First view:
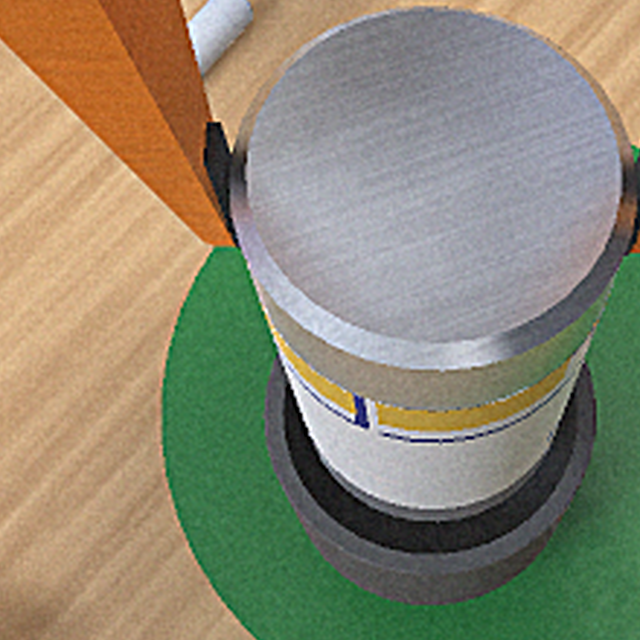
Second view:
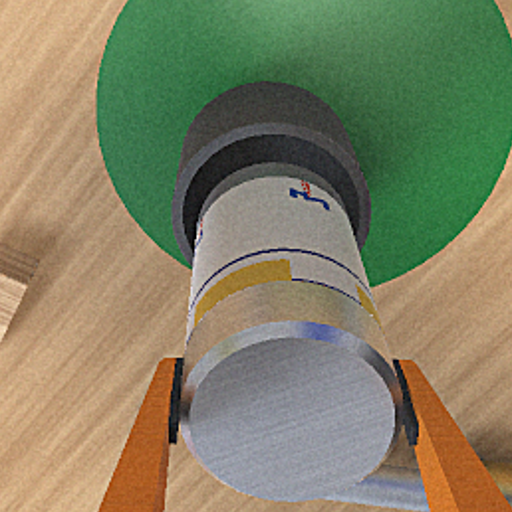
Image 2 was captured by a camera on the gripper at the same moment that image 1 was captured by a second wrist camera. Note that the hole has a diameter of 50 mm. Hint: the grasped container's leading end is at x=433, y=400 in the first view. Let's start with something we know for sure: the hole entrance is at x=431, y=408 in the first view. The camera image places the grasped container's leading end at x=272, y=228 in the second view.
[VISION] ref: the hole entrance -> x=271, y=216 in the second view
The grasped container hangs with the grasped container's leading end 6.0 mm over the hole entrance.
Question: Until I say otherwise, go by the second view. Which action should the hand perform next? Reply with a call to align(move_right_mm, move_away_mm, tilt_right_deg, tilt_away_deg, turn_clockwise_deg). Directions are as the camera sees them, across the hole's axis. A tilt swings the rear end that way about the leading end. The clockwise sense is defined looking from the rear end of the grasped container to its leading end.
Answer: align(-0.1, -0.6, 0, 0, 0)
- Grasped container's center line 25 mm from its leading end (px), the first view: x=433, y=346
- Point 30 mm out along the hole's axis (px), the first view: x=432, y=345
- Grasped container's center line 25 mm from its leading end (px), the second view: x=277, y=276
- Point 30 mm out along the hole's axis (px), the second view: x=276, y=272
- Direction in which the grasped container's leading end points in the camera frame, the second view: [0.02, -0.35, 0.94]
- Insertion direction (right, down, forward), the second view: [0.02, -0.35, 0.94]
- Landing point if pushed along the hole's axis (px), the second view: x=271, y=218
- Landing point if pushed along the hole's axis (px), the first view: x=432, y=411
